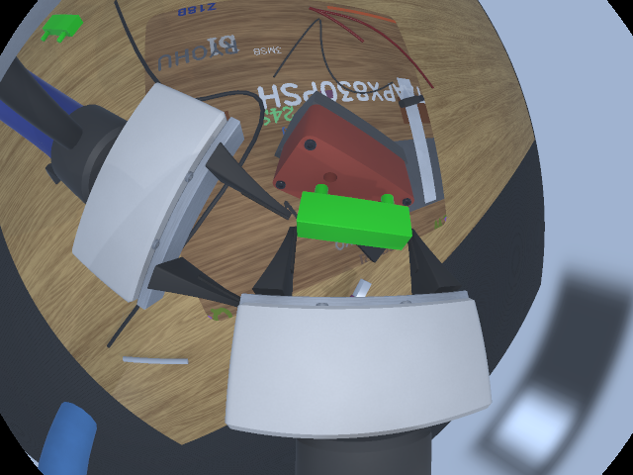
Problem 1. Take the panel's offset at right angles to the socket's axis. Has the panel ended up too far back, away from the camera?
No
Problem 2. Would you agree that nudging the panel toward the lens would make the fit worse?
Yes
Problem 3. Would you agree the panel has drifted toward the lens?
Yes
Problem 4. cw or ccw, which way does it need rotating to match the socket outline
cw
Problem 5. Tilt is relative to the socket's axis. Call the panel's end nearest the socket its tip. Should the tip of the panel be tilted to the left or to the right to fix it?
The tip should be tilted to the left.
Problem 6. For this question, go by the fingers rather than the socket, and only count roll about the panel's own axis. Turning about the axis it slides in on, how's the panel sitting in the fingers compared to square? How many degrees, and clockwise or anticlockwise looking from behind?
4 degrees clockwise
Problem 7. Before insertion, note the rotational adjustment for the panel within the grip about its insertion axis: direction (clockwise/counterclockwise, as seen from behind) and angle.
Counterclockwise, 4°
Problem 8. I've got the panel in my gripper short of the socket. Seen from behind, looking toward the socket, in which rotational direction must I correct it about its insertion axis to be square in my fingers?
Counter-clockwise
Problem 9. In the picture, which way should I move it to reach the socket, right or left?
right
